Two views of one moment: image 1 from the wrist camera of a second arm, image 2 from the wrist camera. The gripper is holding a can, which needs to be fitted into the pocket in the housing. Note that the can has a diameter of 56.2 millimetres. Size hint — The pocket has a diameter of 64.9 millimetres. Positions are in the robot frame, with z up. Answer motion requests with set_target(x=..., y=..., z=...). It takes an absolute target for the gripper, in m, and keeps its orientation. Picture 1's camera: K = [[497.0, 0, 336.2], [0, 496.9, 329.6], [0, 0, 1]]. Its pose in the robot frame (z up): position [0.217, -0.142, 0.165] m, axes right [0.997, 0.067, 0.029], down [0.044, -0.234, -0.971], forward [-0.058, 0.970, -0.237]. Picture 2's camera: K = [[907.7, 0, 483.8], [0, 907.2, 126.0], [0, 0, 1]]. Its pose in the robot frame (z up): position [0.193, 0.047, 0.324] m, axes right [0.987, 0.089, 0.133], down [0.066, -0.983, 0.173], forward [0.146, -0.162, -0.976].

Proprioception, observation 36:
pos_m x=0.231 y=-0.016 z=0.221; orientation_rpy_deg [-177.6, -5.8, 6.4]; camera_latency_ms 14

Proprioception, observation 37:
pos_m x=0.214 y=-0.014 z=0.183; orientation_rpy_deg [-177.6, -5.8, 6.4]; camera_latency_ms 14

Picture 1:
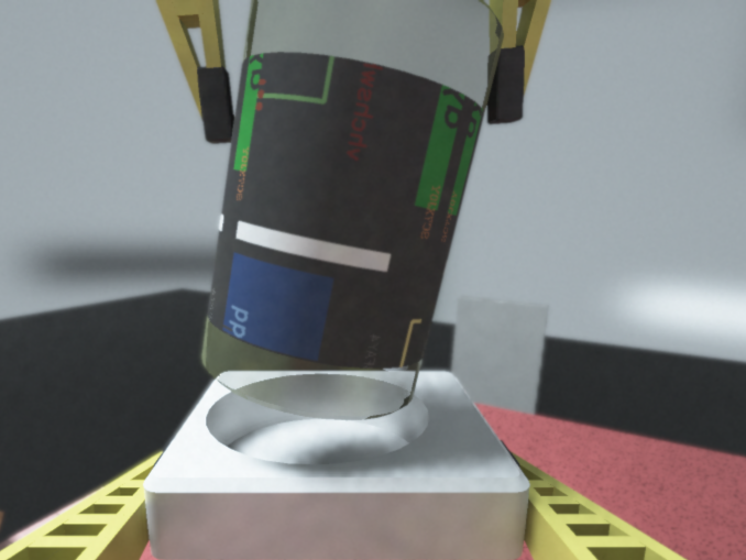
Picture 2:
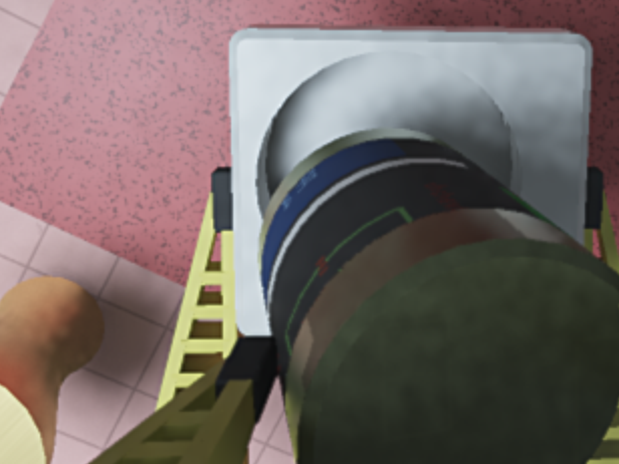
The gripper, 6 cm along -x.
set_target(x=0.154, y=-0.014, z=0.183)

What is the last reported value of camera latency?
14 ms

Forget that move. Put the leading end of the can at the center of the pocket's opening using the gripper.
set_target(x=0.216, y=-0.003, z=0.169)
